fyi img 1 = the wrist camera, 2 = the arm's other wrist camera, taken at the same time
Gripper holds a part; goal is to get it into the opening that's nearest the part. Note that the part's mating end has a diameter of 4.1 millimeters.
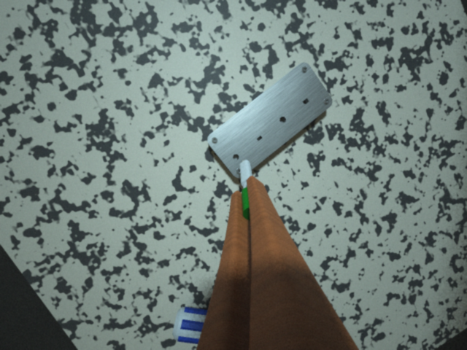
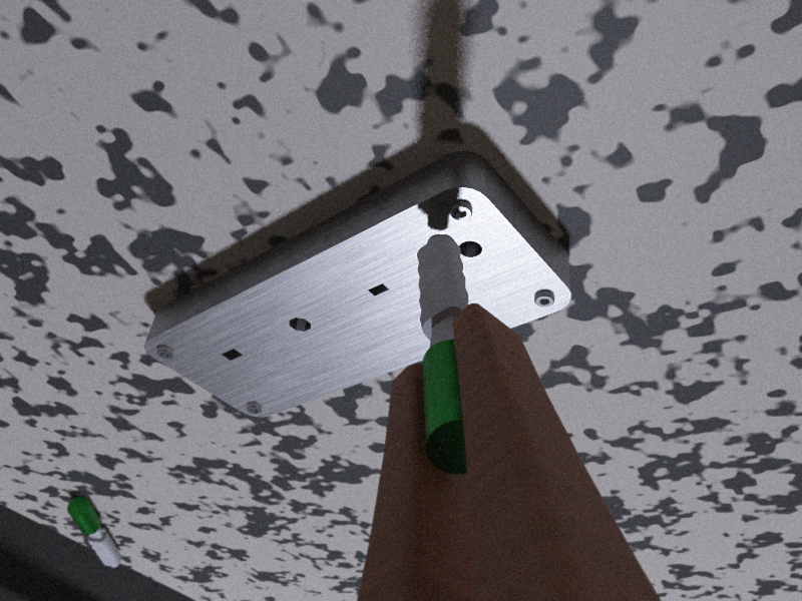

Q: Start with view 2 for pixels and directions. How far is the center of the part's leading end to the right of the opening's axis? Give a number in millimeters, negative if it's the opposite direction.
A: -6.3

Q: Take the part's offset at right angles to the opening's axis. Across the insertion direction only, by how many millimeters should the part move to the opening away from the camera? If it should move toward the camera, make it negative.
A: +4.0 mm

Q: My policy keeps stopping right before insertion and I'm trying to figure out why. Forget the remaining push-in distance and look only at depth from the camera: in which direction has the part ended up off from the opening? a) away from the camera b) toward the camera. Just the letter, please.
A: b

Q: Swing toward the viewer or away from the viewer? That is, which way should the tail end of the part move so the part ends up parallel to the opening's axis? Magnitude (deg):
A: away, 24 deg

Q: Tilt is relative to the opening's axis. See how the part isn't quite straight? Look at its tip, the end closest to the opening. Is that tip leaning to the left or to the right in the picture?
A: Left

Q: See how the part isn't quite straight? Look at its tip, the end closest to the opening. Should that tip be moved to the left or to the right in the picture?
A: Right

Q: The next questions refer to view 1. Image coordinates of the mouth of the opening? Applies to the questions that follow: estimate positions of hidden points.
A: (235, 157)

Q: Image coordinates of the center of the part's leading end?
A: (244, 162)

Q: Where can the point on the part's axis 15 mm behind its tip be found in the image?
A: (245, 170)

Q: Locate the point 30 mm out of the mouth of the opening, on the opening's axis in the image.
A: (241, 155)

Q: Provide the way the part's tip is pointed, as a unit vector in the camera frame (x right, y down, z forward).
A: [0.00, -0.46, 0.89]

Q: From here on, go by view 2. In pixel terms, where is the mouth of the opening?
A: (470, 249)

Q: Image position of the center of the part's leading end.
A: (437, 243)

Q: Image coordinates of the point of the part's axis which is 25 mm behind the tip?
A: (444, 304)

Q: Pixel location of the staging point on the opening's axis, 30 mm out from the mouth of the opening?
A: (463, 377)

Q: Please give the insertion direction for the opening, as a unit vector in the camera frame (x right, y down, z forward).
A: [0.10, -0.77, 0.63]

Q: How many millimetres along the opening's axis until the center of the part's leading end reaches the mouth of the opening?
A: 2.9 mm

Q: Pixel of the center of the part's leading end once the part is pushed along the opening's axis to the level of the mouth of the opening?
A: (438, 232)

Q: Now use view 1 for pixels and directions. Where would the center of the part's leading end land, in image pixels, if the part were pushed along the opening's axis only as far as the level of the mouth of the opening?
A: (244, 162)
